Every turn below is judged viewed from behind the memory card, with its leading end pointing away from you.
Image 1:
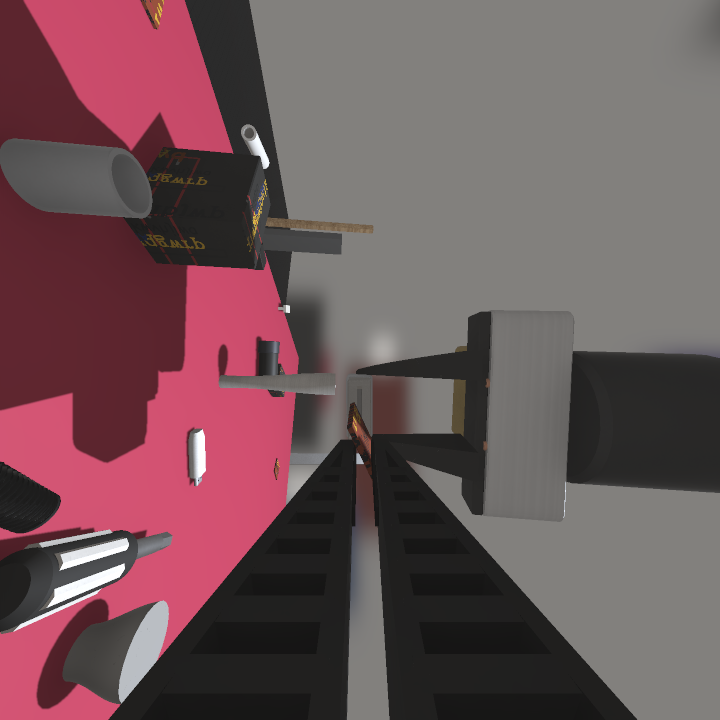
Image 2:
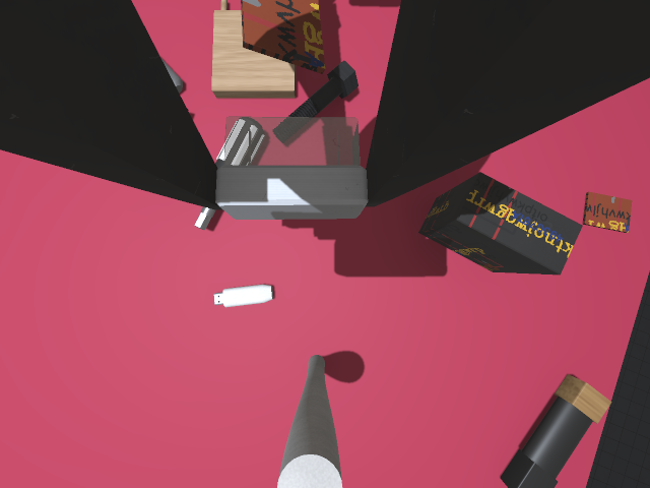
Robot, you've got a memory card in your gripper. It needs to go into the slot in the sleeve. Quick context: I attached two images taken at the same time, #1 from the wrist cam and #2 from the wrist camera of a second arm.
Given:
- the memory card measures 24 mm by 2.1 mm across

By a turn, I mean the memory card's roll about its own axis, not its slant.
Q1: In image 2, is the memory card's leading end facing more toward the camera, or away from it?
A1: toward
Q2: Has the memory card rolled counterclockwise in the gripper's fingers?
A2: yes
